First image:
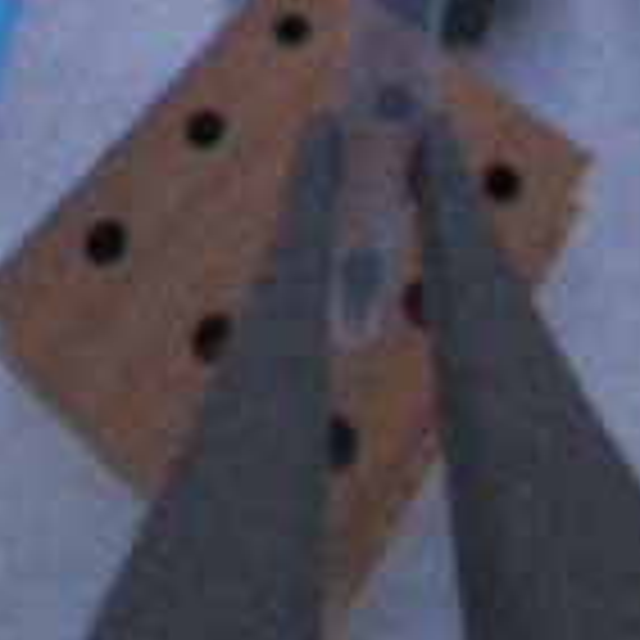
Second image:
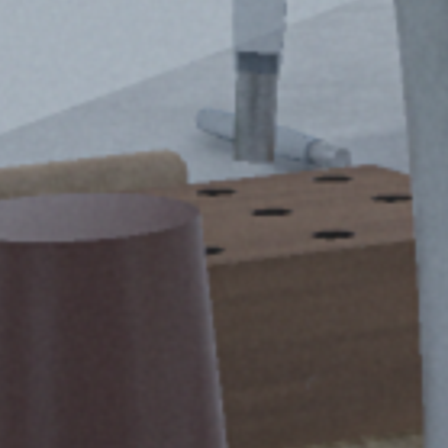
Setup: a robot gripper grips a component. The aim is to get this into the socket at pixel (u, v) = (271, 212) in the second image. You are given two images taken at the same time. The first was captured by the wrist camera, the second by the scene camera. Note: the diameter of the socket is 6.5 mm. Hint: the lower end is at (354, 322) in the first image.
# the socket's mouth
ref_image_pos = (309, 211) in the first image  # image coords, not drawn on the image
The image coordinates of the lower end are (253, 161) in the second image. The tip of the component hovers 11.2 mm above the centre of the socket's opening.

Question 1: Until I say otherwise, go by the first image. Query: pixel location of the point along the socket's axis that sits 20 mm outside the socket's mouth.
(310, 166)

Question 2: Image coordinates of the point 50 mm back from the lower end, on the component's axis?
(377, 137)

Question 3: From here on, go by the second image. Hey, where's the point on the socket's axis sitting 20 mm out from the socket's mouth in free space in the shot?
(268, 84)

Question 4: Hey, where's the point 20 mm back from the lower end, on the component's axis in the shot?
(259, 25)

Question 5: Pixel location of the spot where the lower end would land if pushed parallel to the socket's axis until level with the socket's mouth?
(255, 236)

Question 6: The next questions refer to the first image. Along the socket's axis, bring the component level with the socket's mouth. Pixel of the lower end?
(351, 340)

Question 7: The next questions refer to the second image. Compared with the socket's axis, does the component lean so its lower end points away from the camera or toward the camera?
toward

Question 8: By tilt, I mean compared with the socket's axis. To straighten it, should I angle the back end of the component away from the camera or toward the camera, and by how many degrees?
Toward the camera, 6 degrees

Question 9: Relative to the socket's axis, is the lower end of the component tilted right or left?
left

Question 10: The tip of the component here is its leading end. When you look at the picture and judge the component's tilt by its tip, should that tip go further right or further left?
The tip should go further right.

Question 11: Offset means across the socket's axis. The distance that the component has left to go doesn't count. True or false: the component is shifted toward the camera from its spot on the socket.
True

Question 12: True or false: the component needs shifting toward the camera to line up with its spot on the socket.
False
